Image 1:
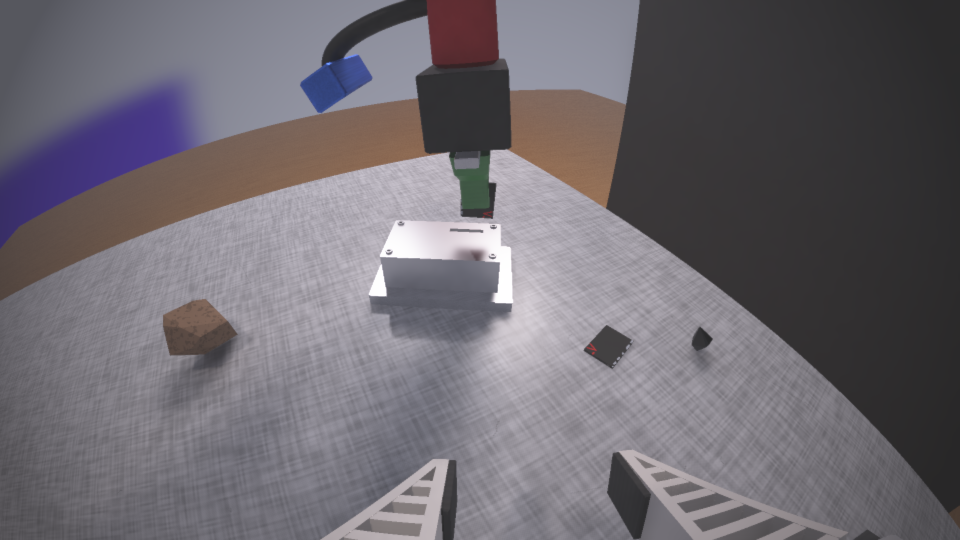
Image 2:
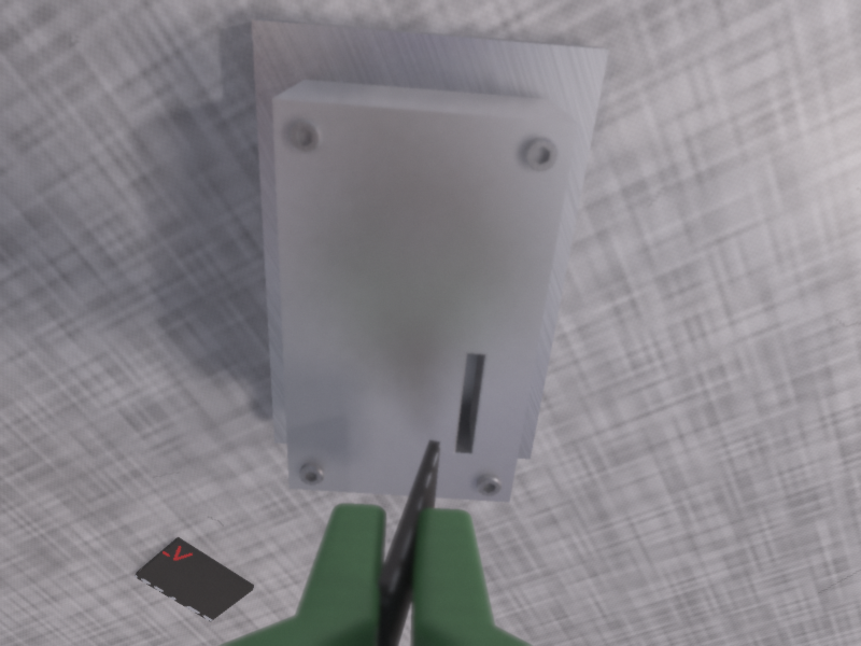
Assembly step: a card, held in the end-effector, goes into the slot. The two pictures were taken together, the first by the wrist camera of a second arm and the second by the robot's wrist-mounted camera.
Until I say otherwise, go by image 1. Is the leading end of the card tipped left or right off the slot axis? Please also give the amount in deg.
Left, 1.4°
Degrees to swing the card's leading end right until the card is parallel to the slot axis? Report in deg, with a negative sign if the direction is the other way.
1.4
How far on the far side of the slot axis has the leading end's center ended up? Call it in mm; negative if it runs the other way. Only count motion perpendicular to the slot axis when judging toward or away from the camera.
-8.0
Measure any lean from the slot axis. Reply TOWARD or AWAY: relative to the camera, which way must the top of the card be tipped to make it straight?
AWAY
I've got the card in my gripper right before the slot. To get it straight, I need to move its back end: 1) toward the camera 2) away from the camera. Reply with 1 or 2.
2
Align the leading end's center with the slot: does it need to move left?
Yes
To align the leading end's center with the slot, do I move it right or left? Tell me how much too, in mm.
Left, 7.4 mm
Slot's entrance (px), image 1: (466, 230)
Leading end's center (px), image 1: (476, 216)
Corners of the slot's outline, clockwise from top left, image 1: (450, 228), (483, 230), (483, 232), (450, 231)
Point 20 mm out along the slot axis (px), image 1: (466, 208)
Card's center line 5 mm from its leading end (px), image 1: (477, 211)
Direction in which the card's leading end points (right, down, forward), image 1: [-0.05, 0.63, 0.77]
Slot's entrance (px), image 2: (469, 406)
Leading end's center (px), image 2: (431, 488)
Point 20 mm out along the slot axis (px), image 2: (475, 470)
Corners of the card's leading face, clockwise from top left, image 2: (429, 439), (440, 441), (432, 532), (422, 530)
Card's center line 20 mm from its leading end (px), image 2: (403, 571)
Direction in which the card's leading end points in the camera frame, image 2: [0.23, -0.47, 0.85]
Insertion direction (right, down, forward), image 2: [0.01, -0.46, 0.89]
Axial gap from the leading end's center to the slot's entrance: 16.9 mm
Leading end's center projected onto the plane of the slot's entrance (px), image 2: (431, 433)
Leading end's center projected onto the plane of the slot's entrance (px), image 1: (476, 236)
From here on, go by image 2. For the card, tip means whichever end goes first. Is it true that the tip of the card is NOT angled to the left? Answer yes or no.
yes
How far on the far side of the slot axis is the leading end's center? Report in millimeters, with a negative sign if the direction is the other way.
6.8
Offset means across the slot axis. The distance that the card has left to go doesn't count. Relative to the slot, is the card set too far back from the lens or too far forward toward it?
Too far back from the lens, 6.8 mm.
